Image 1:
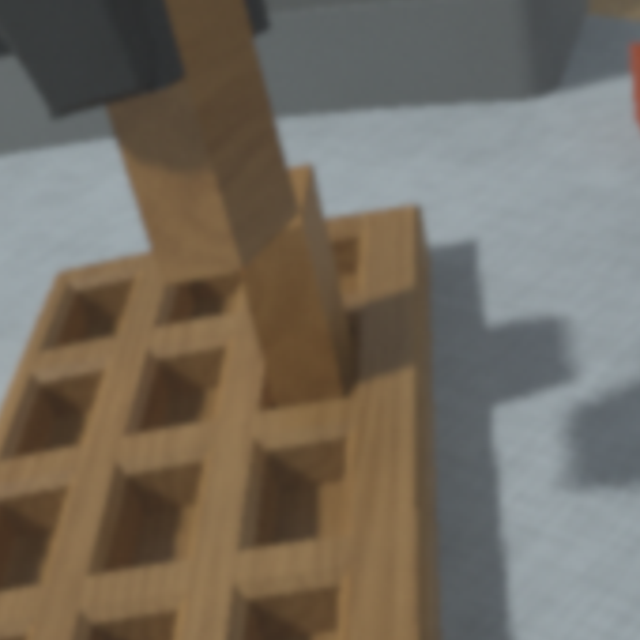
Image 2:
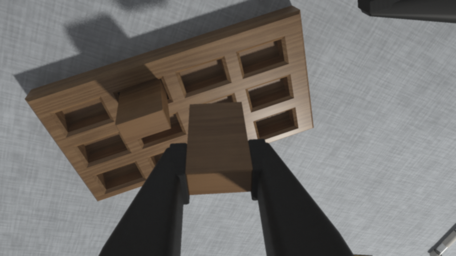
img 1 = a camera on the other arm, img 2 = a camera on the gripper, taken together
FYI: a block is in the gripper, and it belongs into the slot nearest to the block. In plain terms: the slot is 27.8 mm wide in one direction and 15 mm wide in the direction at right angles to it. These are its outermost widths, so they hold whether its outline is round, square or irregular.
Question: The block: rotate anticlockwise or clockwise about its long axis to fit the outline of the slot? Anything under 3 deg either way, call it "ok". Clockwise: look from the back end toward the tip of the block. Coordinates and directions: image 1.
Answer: anticlockwise
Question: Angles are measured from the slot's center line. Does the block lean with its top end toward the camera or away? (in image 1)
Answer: away
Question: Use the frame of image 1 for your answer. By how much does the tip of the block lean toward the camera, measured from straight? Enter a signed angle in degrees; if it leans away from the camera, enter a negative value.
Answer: 11°
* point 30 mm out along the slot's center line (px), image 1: (258, 335)
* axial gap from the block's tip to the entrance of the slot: 0.045 m
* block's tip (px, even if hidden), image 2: (216, 113)
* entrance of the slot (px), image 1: (299, 482)
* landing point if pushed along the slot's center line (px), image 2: (202, 78)
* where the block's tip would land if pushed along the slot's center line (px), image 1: (298, 479)
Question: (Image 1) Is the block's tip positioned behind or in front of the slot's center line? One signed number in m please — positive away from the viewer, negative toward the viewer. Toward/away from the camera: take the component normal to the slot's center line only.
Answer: 0.001
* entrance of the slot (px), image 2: (204, 77)
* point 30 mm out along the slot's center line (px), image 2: (212, 98)
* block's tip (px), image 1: (234, 249)
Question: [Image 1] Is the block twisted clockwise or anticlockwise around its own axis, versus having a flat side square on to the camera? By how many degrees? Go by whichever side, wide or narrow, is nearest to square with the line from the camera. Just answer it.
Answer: 26 deg clockwise
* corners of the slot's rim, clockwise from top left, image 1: (263, 441), (345, 428), (339, 528), (249, 541)
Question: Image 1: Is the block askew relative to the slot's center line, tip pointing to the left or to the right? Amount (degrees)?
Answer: 2 deg right
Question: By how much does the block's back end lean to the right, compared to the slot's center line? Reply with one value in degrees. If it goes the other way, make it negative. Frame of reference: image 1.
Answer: -2
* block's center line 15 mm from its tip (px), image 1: (207, 157)
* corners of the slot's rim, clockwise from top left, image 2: (179, 73), (222, 59), (228, 81), (186, 94)
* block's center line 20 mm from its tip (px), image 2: (217, 138)
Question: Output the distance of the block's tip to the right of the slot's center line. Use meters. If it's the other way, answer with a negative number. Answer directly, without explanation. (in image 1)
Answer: 0.000
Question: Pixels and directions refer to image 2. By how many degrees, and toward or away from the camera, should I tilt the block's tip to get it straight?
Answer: 4 degrees, away from the camera.
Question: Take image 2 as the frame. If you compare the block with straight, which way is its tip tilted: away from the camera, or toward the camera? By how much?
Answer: Toward the camera, 4 degrees
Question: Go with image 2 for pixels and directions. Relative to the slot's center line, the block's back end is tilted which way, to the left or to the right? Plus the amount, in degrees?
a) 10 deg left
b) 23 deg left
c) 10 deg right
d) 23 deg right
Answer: a
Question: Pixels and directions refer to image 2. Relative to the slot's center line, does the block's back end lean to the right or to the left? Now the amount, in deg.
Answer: 10 deg left
